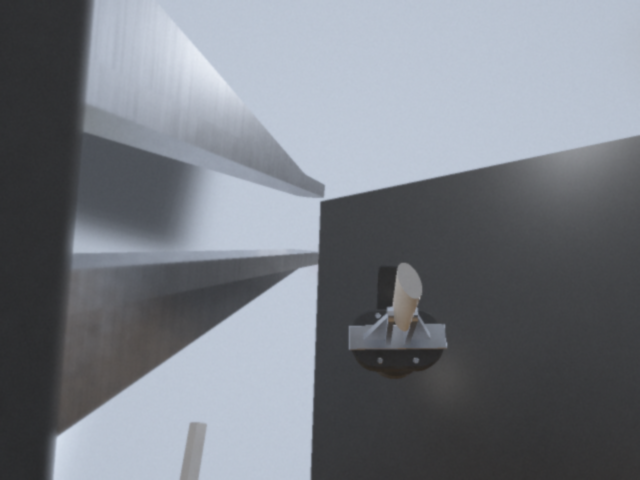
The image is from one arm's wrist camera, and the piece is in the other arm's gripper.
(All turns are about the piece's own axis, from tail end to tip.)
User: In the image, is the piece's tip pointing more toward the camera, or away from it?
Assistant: Toward
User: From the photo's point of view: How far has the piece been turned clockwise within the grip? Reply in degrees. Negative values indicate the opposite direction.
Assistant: -20
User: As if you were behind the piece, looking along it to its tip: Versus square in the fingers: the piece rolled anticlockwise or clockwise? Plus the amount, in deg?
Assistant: Clockwise, 20 degrees
